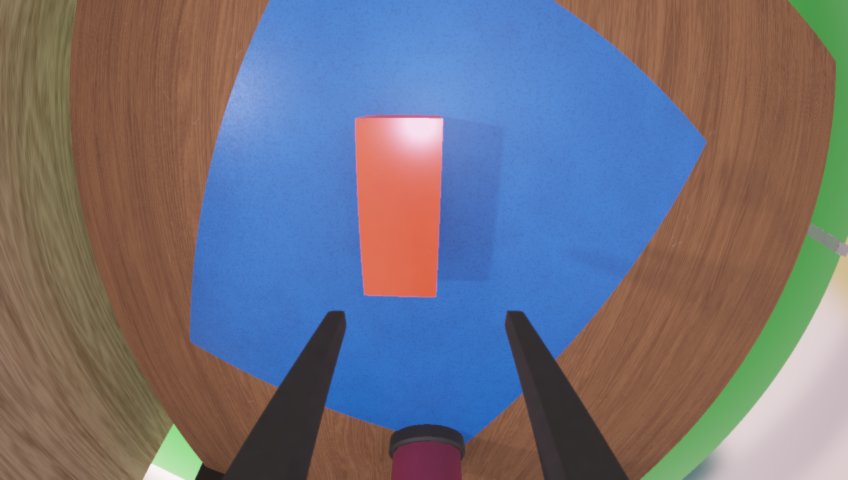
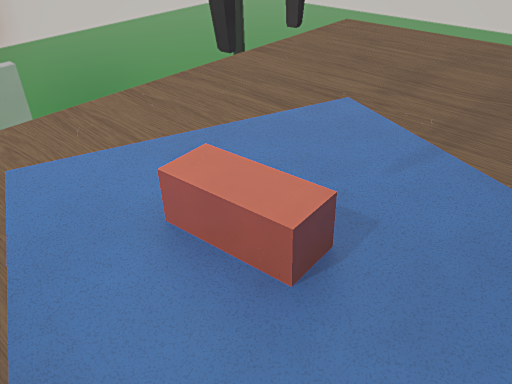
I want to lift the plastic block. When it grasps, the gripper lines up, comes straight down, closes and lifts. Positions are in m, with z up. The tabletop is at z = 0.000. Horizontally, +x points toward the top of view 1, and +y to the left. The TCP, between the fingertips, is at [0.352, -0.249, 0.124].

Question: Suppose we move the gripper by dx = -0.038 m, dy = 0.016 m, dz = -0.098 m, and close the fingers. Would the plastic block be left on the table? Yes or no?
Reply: No
